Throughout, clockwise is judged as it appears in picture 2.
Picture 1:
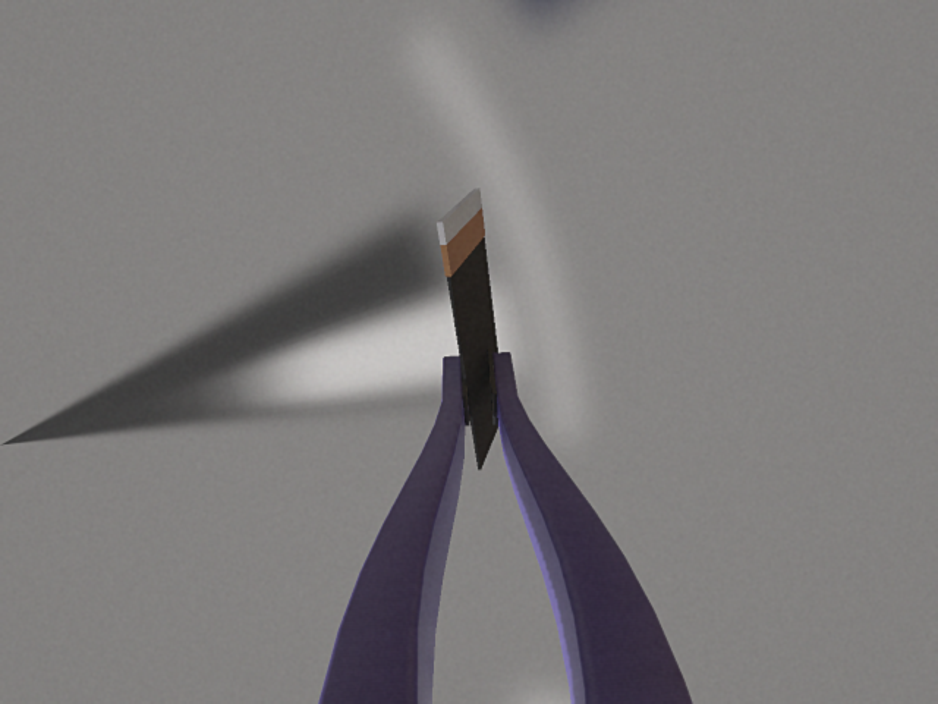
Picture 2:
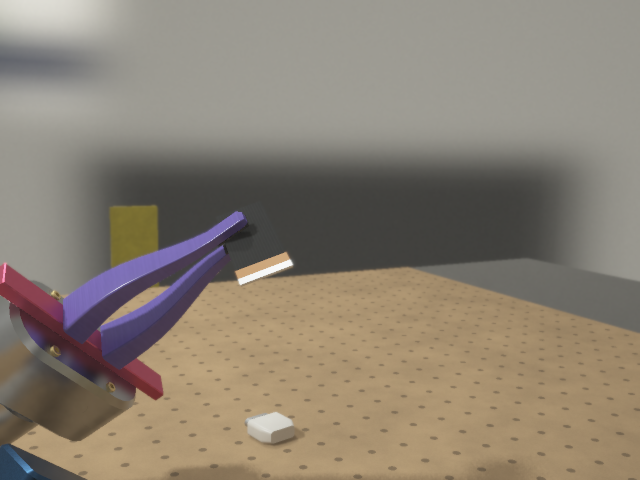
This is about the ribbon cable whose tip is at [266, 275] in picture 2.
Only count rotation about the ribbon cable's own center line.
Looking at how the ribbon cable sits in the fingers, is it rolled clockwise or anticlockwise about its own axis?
clockwise
